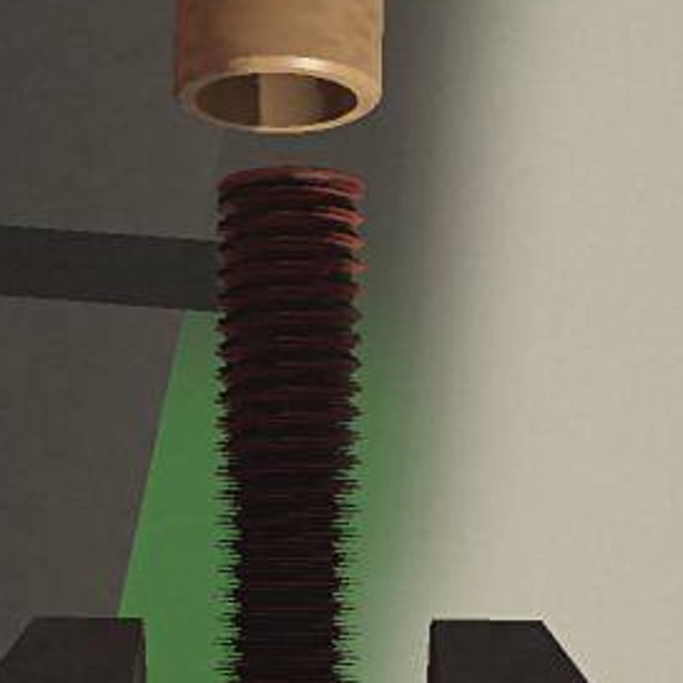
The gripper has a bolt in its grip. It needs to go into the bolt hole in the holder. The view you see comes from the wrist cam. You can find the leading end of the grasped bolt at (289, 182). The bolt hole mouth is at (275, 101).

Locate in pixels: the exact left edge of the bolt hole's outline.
(193, 100)

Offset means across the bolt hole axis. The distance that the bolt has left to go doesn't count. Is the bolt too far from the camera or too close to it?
Too close to the camera, by 2.4 mm.

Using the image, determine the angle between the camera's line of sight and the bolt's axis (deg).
77°

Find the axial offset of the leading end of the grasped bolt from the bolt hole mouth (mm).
5.2 mm

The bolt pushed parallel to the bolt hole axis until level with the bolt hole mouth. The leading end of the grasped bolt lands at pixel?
(291, 85)

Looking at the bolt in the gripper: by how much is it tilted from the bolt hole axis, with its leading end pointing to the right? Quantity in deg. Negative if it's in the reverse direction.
-1

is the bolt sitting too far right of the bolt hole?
yes

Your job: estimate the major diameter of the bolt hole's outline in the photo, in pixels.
164 px

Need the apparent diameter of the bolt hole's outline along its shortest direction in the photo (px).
55 px

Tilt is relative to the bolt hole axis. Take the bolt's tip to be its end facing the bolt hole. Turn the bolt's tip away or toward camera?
away

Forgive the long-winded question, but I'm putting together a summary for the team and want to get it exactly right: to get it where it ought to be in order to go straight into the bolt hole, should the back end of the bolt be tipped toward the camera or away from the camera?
Toward

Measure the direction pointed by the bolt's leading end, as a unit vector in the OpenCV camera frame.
[0.01, -1.00, 0.02]

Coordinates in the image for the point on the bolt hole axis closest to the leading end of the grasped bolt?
(273, 195)
